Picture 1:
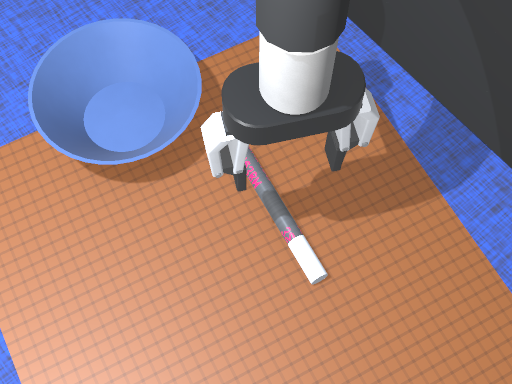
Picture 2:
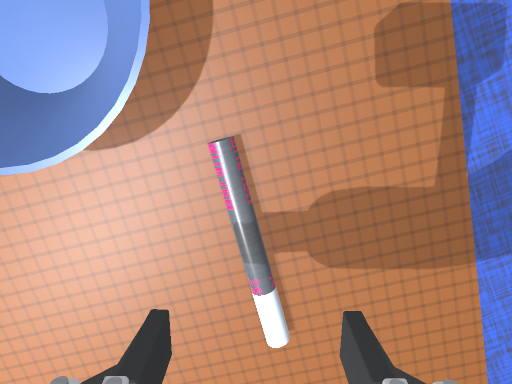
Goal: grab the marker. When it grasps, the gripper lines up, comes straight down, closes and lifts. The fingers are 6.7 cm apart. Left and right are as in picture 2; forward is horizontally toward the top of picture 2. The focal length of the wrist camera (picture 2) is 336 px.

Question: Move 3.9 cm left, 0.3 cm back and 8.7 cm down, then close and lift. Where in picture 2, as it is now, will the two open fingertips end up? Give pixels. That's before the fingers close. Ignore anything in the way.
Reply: (144, 248) and (248, 248)

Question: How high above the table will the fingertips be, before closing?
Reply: 0.4 cm

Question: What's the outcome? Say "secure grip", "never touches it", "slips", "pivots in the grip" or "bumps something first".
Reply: bumps something first

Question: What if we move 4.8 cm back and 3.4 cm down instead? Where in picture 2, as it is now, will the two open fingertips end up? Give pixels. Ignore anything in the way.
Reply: (192, 369) and (319, 370)
